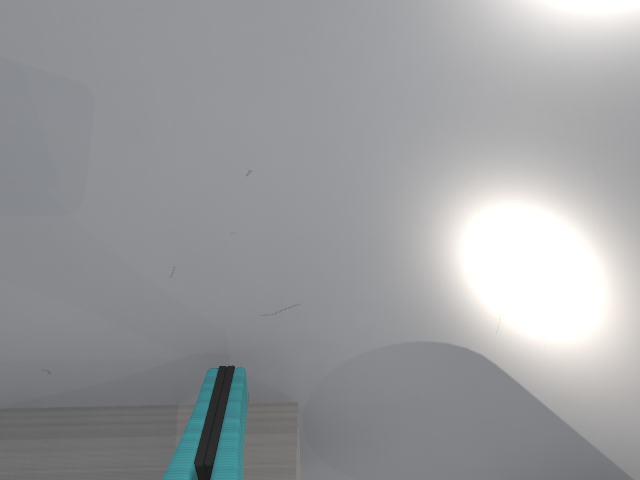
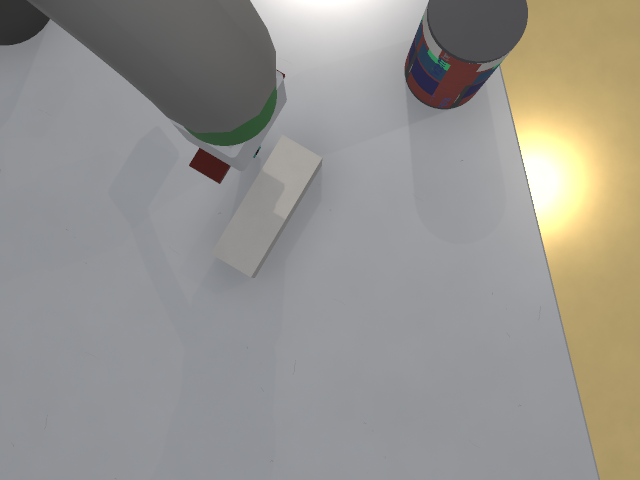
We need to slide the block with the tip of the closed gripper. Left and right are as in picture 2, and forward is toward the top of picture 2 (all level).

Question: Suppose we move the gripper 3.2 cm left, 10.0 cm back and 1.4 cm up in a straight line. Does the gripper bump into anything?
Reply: Yes
